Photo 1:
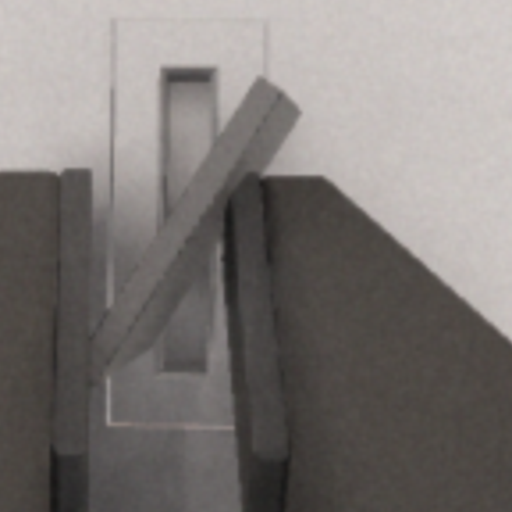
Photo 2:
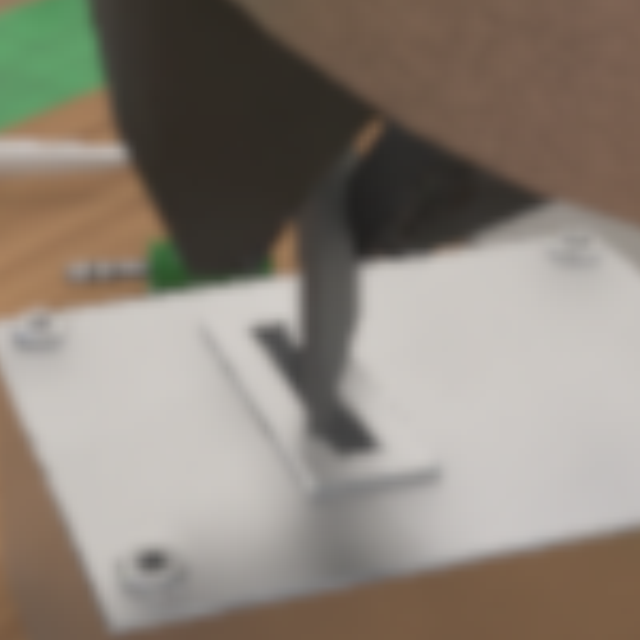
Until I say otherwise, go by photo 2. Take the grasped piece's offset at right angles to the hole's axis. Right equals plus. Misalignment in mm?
2.4 mm
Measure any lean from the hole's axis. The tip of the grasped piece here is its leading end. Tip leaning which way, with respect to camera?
Away from the camera.
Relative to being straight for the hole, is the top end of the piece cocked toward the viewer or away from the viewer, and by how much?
Toward the viewer, 2.2°
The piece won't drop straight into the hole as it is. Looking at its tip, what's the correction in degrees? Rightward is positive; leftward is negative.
-4.7°
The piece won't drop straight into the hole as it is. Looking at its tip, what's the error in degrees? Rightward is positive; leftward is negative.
+4.7°
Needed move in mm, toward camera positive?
1.0 mm
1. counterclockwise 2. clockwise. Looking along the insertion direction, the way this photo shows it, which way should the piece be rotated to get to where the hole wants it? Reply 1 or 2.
1
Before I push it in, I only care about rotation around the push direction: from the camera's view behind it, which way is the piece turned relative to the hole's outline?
Clockwise
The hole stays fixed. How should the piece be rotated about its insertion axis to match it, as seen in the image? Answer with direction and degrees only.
counterclockwise 31.9 degrees
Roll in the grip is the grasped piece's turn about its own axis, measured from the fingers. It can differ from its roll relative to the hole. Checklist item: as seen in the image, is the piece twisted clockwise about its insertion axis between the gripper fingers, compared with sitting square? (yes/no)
Yes
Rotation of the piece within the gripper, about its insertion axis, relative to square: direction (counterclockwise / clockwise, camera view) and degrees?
clockwise, 31.9°
